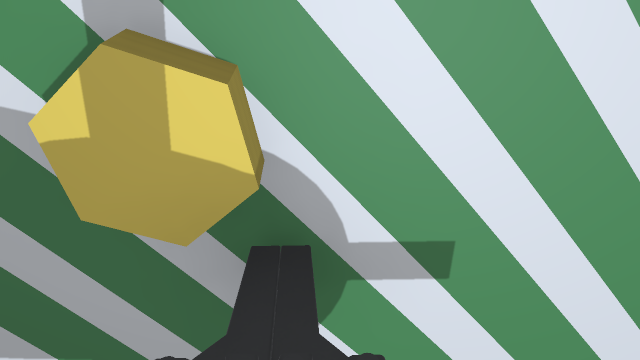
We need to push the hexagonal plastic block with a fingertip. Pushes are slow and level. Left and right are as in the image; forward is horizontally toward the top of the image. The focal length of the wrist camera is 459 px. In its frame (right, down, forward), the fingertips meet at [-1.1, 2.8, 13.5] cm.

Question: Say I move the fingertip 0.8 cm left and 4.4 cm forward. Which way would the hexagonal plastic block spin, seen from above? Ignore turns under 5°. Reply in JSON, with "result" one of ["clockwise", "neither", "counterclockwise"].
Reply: {"result": "counterclockwise"}
